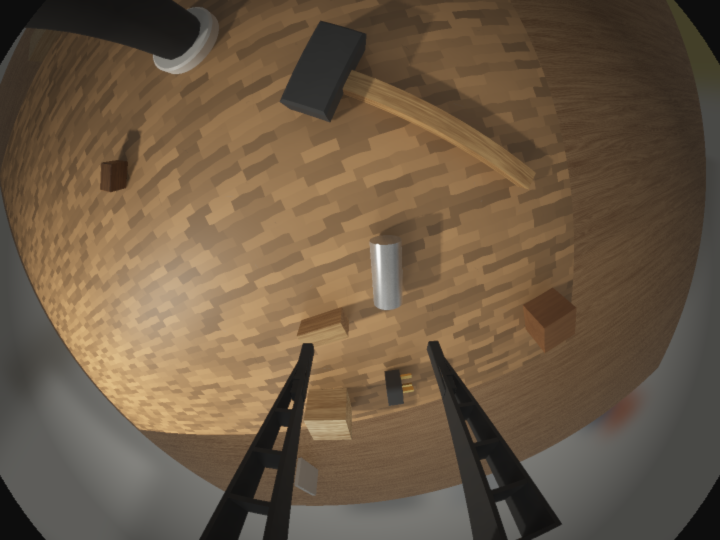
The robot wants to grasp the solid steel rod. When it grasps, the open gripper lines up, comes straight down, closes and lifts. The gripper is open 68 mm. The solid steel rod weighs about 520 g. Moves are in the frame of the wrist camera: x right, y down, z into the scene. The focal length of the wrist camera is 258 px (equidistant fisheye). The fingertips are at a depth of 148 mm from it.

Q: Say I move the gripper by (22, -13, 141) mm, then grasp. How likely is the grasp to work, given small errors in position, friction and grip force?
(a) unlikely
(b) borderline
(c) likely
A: b
